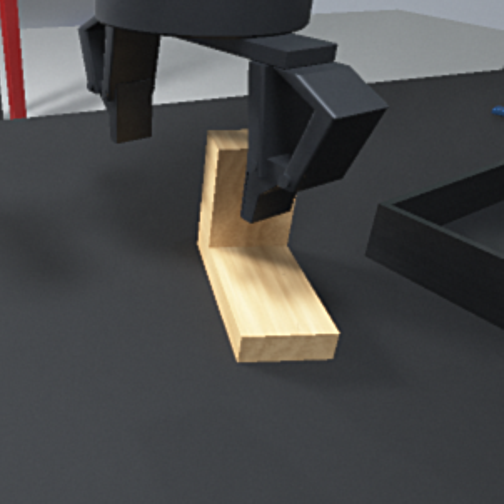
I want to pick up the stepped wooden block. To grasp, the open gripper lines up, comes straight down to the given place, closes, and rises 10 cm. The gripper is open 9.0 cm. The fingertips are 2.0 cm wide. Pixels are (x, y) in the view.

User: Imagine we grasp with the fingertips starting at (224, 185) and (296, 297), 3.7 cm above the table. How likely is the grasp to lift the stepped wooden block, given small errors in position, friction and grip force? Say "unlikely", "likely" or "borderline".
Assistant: unlikely
